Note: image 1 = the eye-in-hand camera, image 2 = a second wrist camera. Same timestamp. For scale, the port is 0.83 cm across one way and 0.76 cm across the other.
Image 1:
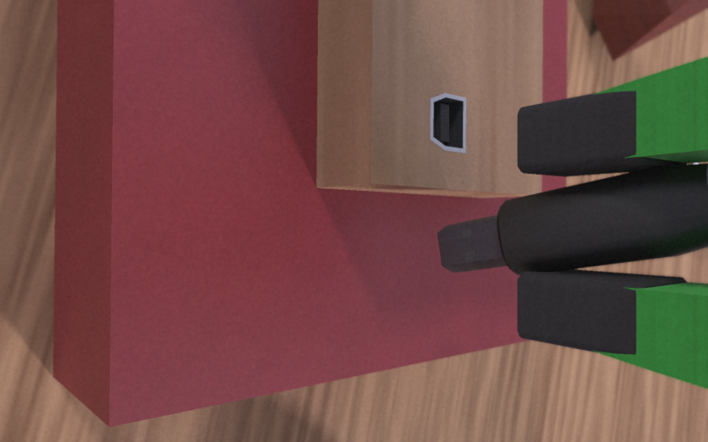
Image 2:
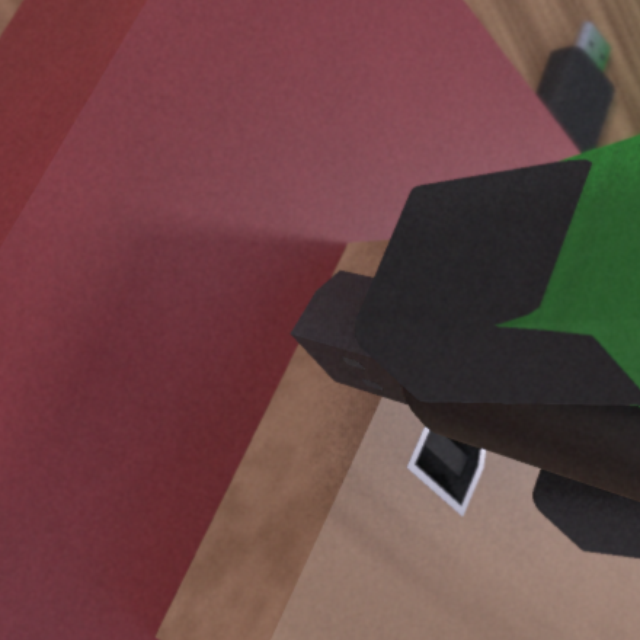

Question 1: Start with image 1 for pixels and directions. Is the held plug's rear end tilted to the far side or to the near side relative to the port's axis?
far side
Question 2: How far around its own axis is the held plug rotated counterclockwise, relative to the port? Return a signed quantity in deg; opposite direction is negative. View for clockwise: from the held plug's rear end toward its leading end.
1
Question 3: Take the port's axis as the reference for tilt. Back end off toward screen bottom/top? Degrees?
Toward screen top, 10°
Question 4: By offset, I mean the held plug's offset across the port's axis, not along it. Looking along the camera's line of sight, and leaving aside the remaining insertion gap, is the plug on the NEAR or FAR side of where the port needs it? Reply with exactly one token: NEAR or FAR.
NEAR
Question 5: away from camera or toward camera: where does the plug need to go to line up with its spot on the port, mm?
away from camera, 3 mm
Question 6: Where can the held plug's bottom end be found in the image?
(451, 249)
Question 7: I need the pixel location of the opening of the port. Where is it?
(448, 122)
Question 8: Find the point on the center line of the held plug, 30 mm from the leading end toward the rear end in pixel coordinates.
(639, 216)
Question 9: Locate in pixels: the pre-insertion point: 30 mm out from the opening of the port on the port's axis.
(624, 91)
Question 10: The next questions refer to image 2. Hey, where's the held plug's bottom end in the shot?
(331, 322)
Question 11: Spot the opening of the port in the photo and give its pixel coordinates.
(452, 451)
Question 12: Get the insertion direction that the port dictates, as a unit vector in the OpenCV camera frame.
[-0.57, -0.04, 0.82]
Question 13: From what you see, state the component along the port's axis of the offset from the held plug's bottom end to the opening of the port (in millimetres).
1 mm
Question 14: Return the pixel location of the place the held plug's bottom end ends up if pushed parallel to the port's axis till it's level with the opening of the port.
(321, 322)
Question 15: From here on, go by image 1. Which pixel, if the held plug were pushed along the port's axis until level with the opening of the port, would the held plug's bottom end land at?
(445, 248)
